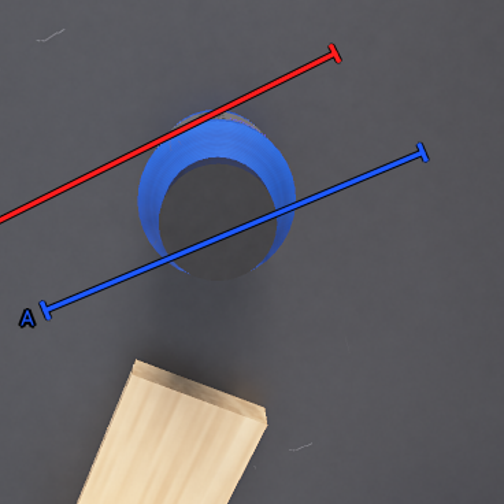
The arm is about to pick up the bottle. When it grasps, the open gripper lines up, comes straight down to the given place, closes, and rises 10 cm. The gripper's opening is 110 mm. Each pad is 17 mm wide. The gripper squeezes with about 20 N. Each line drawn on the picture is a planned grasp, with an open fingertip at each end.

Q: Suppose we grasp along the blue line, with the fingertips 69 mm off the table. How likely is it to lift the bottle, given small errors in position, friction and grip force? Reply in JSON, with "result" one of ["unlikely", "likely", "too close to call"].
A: {"result": "likely"}
